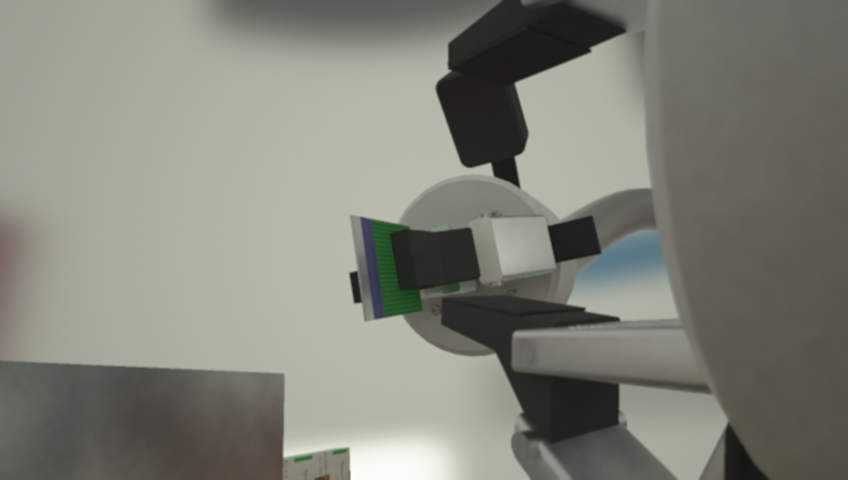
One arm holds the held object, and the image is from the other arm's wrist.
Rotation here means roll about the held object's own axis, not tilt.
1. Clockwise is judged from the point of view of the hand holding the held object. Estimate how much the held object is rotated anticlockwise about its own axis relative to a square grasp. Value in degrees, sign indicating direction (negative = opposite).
2

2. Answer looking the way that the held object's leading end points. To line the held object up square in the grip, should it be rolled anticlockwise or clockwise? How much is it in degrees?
2° clockwise

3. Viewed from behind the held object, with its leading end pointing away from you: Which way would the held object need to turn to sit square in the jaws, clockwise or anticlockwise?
clockwise

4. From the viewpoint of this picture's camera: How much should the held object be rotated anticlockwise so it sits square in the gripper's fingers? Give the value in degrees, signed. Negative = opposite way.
2
